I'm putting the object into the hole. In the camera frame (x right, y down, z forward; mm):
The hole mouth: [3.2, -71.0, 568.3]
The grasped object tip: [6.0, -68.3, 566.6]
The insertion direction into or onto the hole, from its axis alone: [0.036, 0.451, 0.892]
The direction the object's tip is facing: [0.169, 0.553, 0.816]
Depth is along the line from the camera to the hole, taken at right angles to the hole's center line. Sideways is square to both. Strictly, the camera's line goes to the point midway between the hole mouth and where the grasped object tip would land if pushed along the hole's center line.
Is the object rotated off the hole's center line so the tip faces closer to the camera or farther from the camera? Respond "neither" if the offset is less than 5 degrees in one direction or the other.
Closer
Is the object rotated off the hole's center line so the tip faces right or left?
Right
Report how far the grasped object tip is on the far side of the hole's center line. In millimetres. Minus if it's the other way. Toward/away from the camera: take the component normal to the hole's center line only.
-3.4
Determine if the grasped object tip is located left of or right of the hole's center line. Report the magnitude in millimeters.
Right, 2.7 mm
